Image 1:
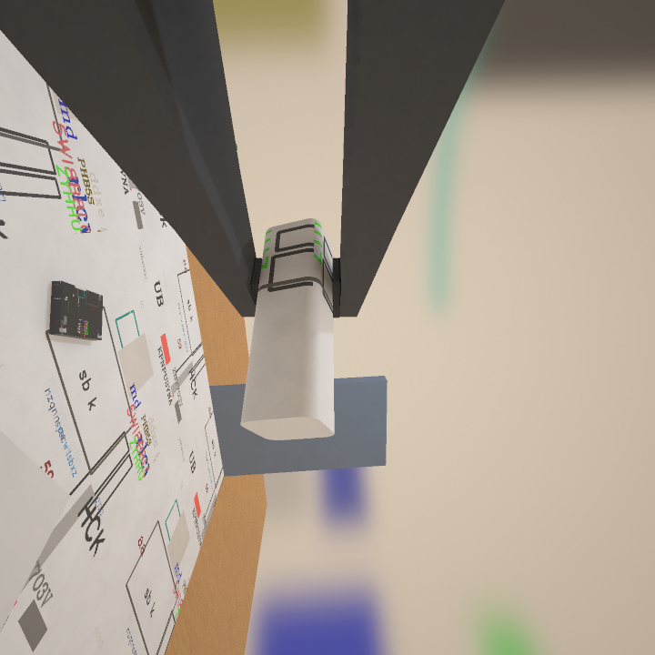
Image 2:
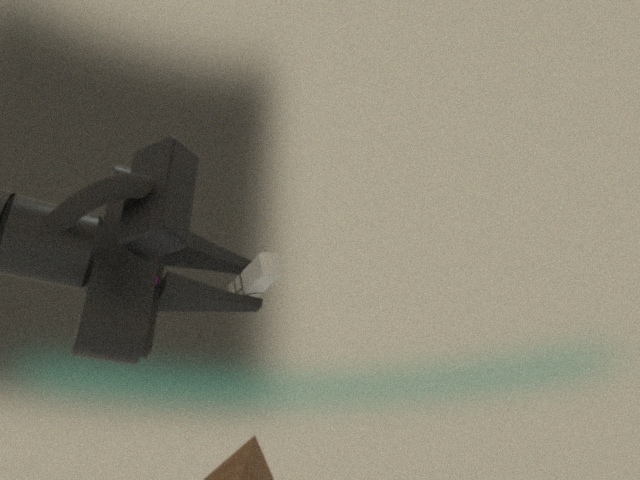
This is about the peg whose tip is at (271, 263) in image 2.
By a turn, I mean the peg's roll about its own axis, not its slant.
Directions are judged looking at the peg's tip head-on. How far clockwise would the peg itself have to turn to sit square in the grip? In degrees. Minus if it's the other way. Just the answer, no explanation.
16
